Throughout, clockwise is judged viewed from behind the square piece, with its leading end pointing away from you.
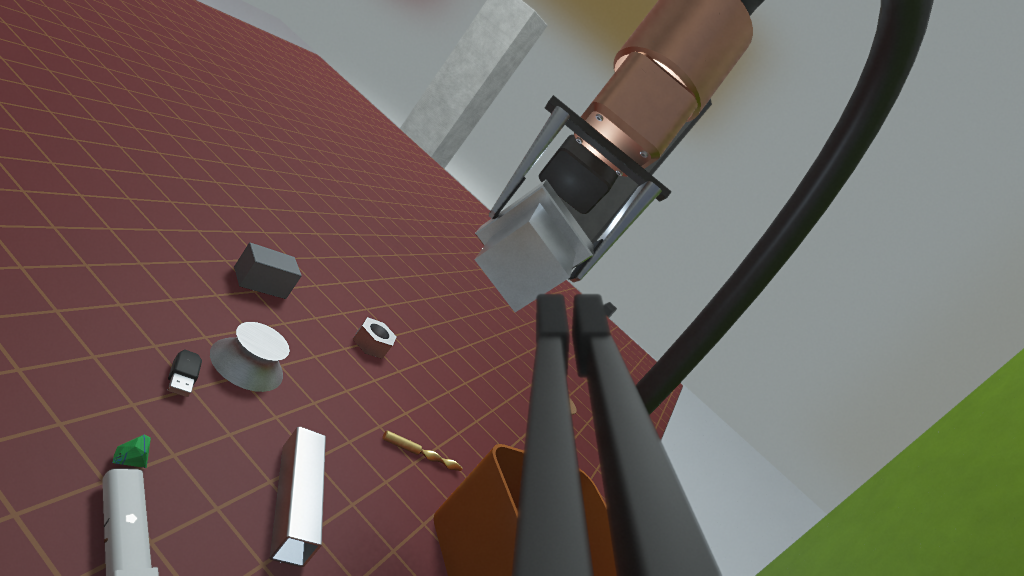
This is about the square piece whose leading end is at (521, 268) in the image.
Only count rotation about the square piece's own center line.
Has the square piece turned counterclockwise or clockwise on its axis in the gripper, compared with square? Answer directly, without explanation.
Counterclockwise
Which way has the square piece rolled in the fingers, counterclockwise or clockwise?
Counterclockwise
